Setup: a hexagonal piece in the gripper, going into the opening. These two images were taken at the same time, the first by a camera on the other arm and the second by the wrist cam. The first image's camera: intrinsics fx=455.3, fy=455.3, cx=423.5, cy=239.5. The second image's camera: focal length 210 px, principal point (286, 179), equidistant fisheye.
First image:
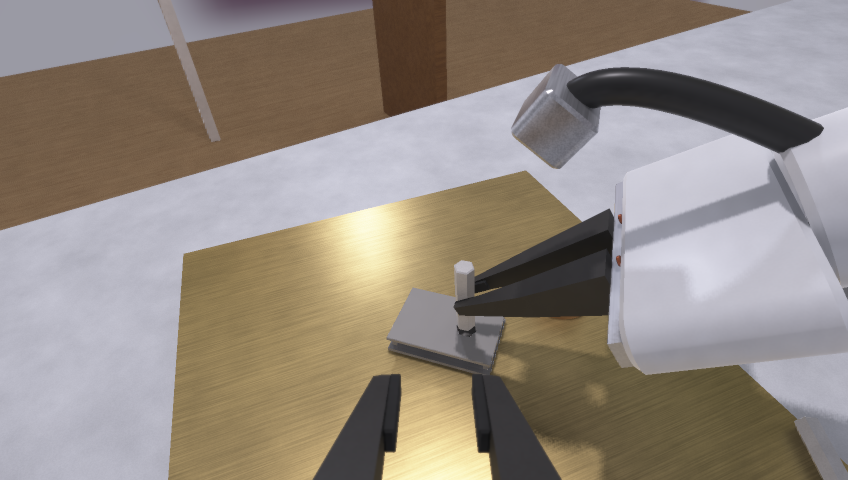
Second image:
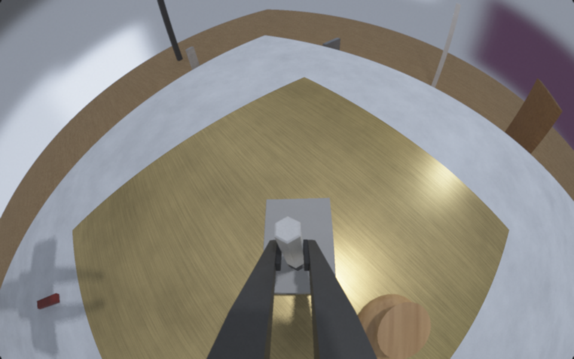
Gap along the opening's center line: 4.7 mm
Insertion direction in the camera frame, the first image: [0.04, 0.77, 0.63]
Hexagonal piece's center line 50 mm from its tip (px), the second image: (287, 230)
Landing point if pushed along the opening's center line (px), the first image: (465, 329)
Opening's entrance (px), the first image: (466, 328)

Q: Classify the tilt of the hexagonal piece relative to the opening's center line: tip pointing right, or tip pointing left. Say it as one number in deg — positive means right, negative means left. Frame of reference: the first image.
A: 2

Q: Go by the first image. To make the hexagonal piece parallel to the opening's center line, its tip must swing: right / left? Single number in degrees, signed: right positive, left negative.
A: -2
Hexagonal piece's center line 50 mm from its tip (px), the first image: (464, 267)
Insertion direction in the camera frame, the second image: [0.06, 0.56, 0.83]
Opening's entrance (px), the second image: (297, 261)

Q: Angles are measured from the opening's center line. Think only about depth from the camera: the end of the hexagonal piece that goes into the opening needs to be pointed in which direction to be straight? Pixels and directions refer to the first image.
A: Toward the camera

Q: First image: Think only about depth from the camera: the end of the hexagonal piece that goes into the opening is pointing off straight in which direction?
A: Away from the camera

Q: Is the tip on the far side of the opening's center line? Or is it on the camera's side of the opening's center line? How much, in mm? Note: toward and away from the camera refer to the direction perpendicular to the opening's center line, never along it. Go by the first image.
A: Camera's side, 0.9 mm

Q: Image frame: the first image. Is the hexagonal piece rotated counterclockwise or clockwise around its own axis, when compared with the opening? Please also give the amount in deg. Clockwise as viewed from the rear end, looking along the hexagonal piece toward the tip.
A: 0 degrees
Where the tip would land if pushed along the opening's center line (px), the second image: (296, 260)
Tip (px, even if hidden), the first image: (465, 324)
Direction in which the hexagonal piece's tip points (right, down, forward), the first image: [0.08, 0.75, 0.66]
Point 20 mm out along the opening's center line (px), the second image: (297, 253)
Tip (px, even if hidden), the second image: (295, 259)
